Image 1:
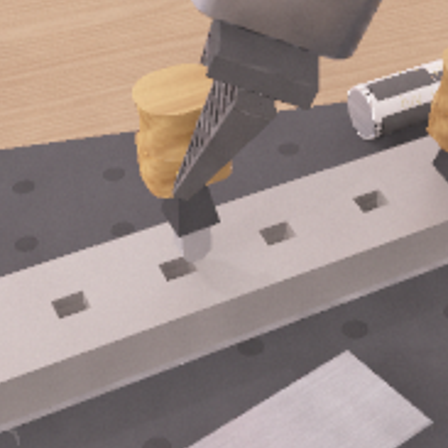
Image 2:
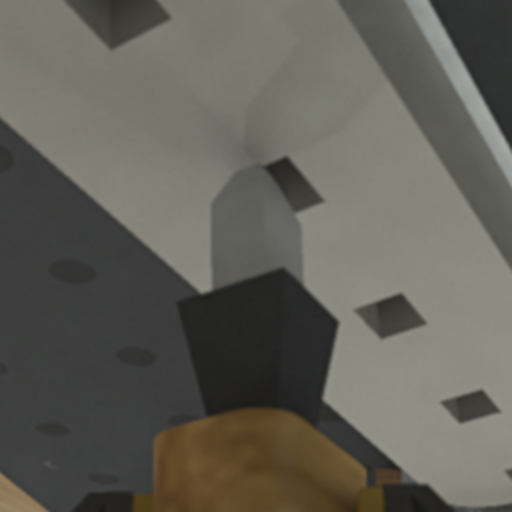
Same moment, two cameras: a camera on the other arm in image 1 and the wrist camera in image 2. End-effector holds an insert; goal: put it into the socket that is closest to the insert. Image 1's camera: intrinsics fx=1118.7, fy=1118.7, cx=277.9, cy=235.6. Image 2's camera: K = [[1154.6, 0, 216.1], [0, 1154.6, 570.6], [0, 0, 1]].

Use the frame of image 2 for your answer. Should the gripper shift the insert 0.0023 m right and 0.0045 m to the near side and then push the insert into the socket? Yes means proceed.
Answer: No. That move goes the wrong way. Swing the insert's back end 2 deg right and 3 deg to the near side, pivoting on its tip. Shift the insert 0.0023 m right and 0.0045 m to the far side. Then slide it straight in.
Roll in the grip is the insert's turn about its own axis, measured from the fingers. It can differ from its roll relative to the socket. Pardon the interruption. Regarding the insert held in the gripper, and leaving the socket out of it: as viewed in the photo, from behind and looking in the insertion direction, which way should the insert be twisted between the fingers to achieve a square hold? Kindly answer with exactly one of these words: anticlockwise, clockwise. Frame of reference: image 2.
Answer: clockwise
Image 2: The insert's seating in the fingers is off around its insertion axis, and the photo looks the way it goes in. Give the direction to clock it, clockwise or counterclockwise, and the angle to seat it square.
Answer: clockwise, 28°
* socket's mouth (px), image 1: (177,267)
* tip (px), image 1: (194,257)
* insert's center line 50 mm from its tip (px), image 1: (180,109)
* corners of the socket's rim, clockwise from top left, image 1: (157,264), (188,254), (197,270), (167,281)
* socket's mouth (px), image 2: (279,190)
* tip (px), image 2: (255,176)
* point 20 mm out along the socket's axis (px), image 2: (291,358)
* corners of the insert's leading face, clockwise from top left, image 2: (235,171), (258,162), (275,181), (253,190)
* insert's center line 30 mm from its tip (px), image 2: (263,452)
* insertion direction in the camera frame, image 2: [-0.04, -0.94, 0.33]
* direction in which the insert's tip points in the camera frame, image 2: [-0.01, -0.96, 0.29]
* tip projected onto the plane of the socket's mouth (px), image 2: (254,164)
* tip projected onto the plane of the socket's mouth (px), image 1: (194,261)
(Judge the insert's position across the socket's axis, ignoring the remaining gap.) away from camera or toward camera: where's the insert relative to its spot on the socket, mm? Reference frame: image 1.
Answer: away from camera, 2.0 mm
